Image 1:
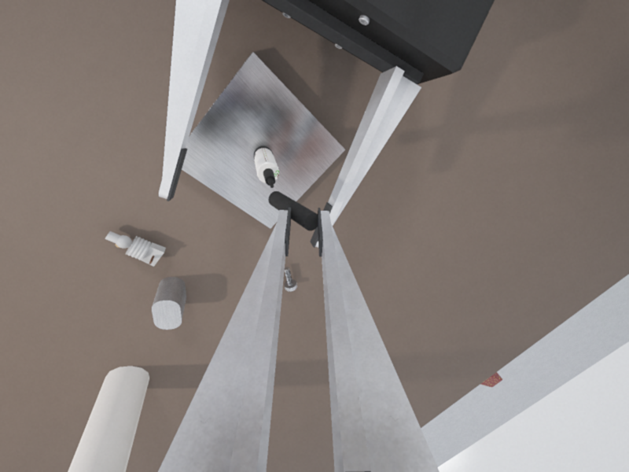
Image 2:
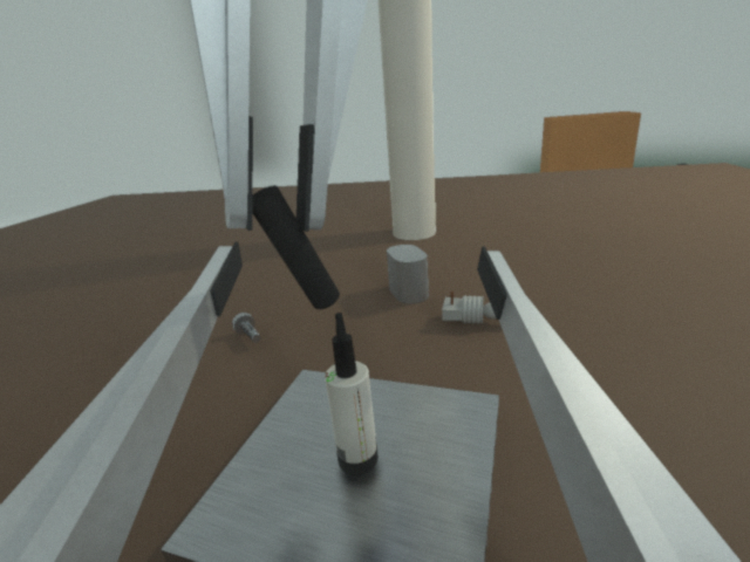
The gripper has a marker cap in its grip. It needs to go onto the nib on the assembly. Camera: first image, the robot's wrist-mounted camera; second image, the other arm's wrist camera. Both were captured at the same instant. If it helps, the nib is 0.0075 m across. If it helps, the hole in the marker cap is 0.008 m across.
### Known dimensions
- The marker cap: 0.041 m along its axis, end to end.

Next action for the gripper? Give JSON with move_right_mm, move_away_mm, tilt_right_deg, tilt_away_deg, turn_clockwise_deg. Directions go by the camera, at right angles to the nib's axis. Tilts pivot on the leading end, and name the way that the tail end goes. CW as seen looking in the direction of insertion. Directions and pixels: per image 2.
{"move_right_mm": 3.3, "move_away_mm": -6.4, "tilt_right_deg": 19, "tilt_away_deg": 11, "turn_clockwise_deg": 0}
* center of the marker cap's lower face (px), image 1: (275, 198)
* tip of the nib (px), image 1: (272, 186)
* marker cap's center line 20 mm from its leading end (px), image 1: (291, 208)
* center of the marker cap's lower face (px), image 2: (326, 299)
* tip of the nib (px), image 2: (338, 314)
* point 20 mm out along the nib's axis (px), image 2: (330, 256)
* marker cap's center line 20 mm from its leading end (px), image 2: (298, 253)
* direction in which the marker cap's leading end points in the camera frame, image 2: [0.37, 0.73, 0.57]
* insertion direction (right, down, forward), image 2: [0.08, 0.91, 0.40]
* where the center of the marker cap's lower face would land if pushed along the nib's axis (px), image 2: (327, 307)
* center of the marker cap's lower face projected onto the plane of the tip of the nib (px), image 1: (274, 196)
